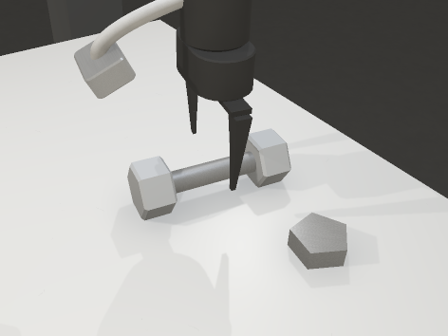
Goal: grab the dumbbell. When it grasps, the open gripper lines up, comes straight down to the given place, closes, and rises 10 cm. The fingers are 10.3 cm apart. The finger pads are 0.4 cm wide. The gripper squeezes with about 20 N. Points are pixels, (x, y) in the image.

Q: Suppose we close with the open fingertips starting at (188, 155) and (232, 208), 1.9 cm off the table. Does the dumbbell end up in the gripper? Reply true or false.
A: true
